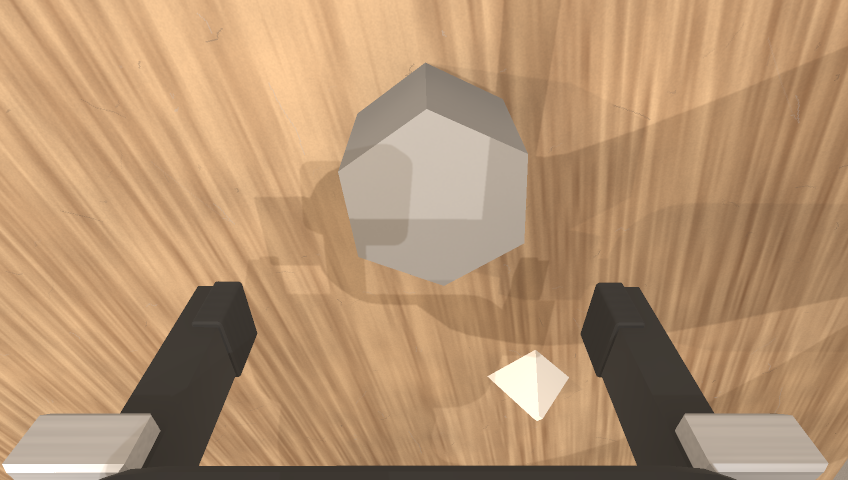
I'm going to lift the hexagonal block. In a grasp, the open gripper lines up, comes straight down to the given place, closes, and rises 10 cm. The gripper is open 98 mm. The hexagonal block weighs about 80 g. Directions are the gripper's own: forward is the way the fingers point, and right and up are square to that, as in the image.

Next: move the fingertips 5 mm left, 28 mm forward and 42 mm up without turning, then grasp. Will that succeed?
Yes.
